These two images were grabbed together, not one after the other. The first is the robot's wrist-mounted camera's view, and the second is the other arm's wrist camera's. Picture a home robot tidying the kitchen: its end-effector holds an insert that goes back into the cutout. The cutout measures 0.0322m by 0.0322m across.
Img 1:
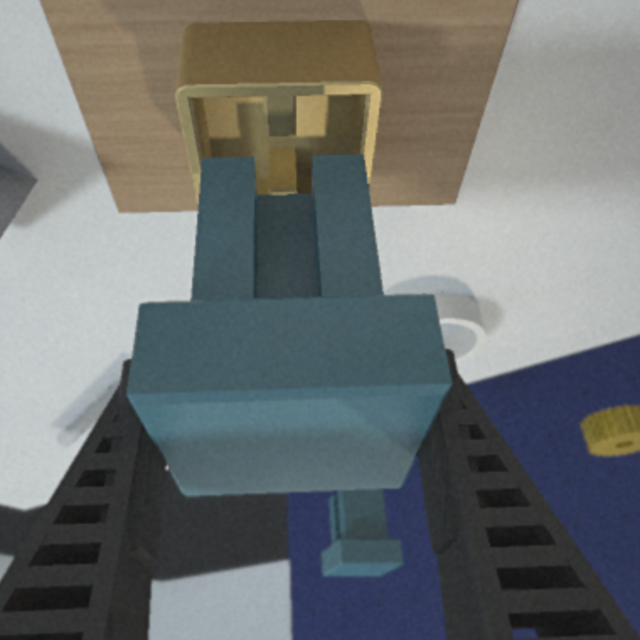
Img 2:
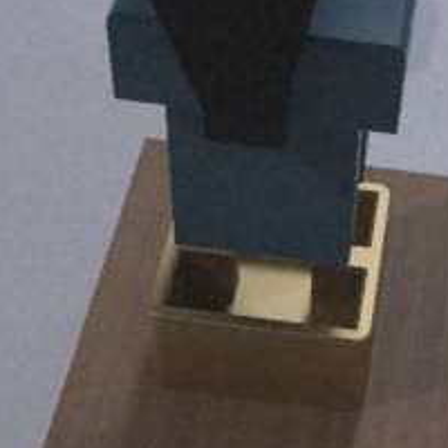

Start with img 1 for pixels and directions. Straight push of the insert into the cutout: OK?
Yes. It's lined up and straight, so push it straight in.

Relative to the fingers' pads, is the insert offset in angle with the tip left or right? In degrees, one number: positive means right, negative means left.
0
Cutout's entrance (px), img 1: (281, 165)
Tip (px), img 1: (285, 212)
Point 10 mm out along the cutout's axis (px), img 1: (282, 200)
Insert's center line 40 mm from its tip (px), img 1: (290, 400)
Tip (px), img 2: (275, 193)
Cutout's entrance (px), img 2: (274, 245)
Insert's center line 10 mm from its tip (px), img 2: (276, 149)
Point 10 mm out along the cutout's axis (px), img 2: (275, 205)
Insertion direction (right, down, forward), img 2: [-0.08, 0.64, 0.76]
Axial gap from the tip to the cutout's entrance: 13 mm
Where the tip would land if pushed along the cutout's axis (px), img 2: (274, 247)
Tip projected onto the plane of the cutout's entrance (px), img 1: (283, 165)

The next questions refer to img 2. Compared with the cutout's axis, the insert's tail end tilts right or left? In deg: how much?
0 degrees
